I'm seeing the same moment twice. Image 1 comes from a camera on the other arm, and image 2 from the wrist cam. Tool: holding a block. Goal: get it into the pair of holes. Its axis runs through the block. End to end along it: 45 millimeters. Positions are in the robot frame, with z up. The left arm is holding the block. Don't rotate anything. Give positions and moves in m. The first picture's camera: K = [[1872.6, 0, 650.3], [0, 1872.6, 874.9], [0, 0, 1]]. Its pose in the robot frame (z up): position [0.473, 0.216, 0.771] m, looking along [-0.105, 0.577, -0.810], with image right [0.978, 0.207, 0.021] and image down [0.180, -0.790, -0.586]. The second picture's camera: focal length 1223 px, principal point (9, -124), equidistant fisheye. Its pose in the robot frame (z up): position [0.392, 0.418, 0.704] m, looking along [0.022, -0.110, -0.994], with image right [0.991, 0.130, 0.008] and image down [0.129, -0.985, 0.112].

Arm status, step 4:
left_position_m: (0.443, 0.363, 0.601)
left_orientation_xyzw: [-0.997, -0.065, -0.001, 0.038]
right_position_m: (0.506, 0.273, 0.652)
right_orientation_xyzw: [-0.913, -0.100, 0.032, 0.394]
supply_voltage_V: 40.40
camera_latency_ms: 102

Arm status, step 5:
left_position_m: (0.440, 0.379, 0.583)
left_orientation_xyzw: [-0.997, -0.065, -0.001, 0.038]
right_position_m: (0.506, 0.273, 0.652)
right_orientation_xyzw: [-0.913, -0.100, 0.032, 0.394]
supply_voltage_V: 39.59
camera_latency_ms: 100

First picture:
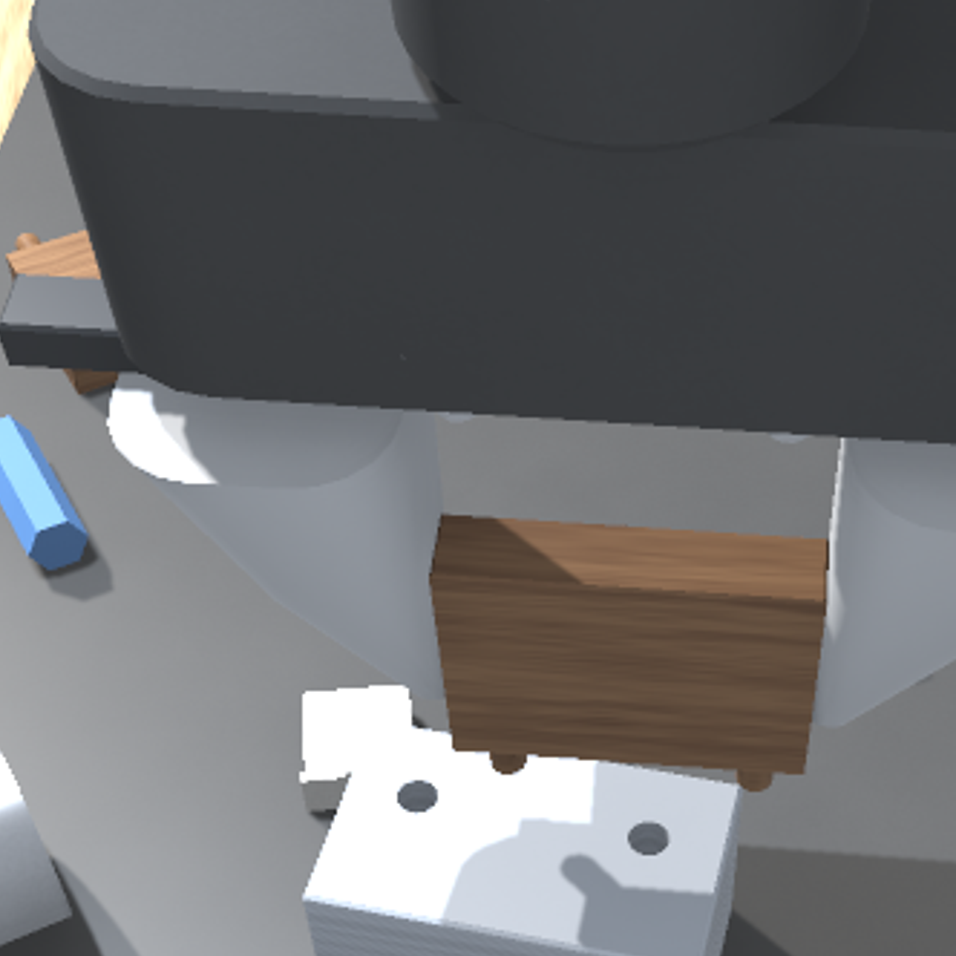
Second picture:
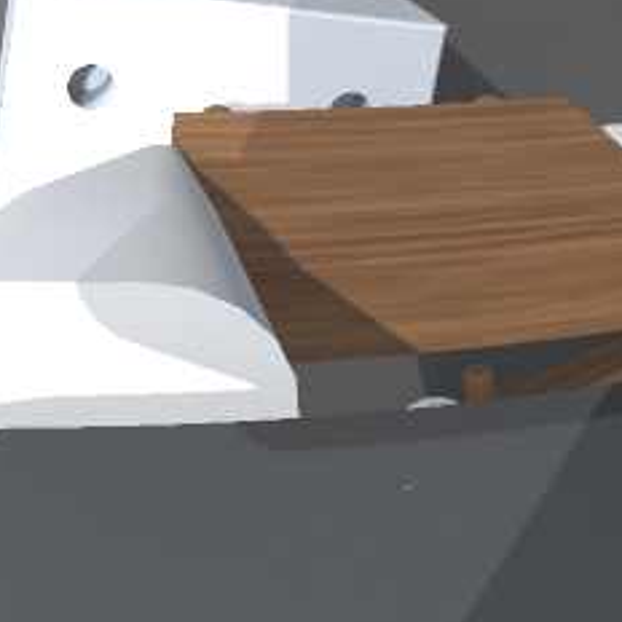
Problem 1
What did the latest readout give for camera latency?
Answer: 100 ms

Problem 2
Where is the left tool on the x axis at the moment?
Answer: 0.440

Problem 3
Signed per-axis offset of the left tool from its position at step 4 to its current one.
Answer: (-0.003, 0.016, -0.018)
